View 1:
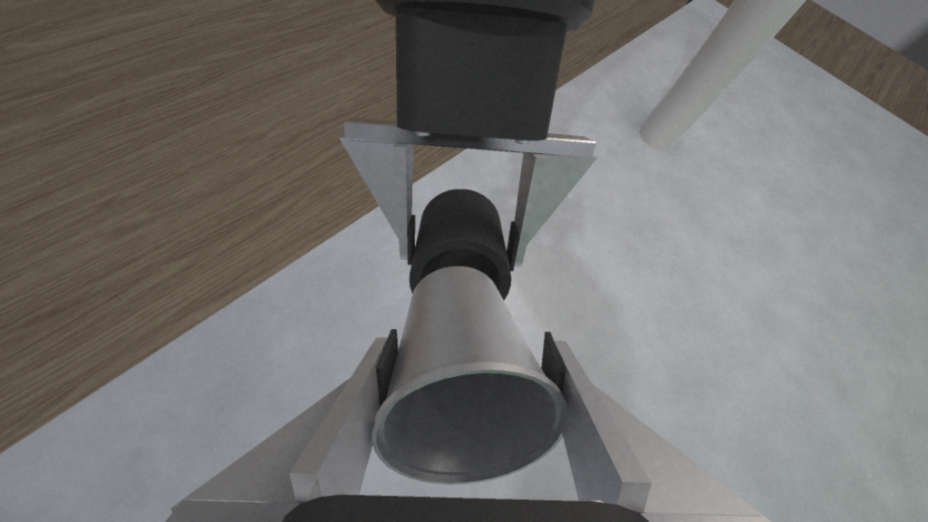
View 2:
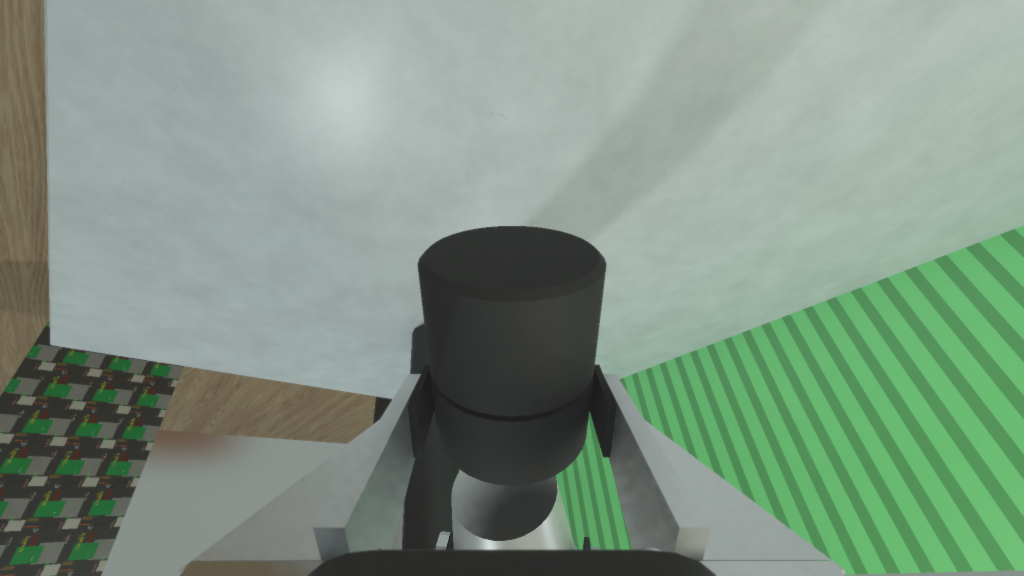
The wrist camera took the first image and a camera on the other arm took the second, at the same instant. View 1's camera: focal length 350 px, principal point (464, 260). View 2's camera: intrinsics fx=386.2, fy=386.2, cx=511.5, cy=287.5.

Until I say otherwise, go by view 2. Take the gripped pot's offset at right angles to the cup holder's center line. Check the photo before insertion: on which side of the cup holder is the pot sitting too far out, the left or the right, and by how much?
The left, 2.4 mm
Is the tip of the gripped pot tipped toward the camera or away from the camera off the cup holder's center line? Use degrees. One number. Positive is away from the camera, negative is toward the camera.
1
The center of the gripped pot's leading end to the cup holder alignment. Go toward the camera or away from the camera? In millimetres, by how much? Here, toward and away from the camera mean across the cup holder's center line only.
6.6 mm away
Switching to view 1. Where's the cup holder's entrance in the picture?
(460, 283)
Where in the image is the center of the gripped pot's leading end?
(455, 302)
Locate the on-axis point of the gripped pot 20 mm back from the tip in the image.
(460, 343)
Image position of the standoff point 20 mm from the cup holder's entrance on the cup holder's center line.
(460, 316)
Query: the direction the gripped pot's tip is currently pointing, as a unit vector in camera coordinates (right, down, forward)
[-0.11, -0.54, 0.83]
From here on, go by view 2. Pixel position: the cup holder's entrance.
(511, 420)
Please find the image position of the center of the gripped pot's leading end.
(504, 487)
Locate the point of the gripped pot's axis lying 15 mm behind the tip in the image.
(509, 519)
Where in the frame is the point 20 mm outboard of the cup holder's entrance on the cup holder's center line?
(511, 467)
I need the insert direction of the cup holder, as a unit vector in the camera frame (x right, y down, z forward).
[0.00, -0.90, -0.44]
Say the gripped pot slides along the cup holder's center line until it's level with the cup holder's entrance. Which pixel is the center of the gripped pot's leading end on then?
(503, 438)
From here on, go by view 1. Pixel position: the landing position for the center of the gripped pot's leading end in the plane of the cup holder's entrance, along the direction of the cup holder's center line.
(455, 270)
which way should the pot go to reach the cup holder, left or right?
right
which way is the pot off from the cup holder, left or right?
left
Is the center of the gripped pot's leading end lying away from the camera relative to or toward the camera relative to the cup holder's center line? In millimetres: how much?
6.7 mm toward
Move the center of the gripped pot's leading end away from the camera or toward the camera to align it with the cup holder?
away
